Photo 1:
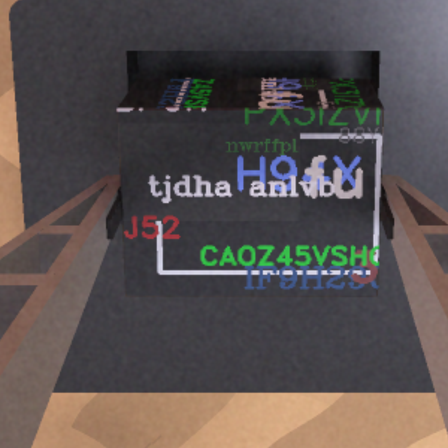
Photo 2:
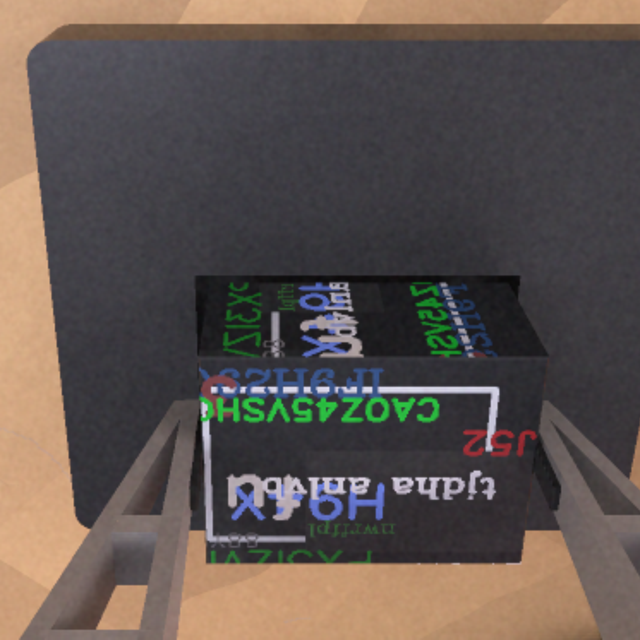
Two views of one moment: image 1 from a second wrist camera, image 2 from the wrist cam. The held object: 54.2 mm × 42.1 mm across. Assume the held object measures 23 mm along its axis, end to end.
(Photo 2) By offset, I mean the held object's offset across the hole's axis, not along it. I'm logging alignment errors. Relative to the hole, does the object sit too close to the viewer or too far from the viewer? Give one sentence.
It sits too close to the viewer.
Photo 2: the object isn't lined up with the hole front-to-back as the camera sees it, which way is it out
forward, toward the camera
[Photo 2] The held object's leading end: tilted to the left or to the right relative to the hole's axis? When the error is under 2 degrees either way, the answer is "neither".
neither
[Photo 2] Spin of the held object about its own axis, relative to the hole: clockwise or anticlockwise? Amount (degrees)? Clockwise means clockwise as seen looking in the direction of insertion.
0 degrees
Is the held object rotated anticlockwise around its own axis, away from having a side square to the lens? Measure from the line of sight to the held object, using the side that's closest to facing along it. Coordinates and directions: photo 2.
No
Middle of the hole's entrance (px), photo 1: [253, 147]
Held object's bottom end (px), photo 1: [253, 161]
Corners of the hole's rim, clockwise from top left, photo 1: [126, 51], [380, 51], [374, 237], [133, 237]
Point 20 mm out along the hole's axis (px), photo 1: [251, 182]
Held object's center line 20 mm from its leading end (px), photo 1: [251, 199]
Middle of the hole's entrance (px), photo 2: [353, 384]
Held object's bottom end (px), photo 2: [354, 378]
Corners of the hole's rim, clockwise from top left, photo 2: [194, 275], [520, 275], [496, 482], [202, 482]
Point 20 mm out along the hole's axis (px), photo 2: [364, 459]
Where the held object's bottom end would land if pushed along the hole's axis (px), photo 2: [353, 371]
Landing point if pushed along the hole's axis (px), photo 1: [253, 158]
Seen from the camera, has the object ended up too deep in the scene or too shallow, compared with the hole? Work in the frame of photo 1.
Too deep
